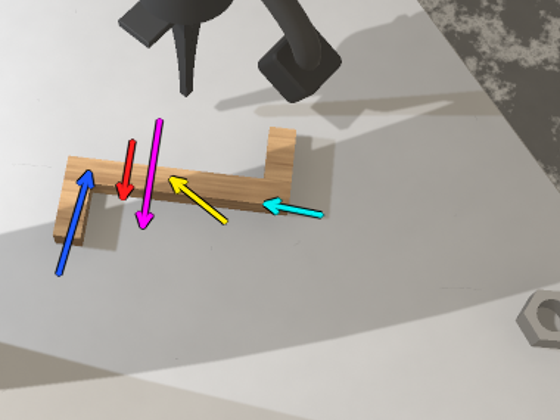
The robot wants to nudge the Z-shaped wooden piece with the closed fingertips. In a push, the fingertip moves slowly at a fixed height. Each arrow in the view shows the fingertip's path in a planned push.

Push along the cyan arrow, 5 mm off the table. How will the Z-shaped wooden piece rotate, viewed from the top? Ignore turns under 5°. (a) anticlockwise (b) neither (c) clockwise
b
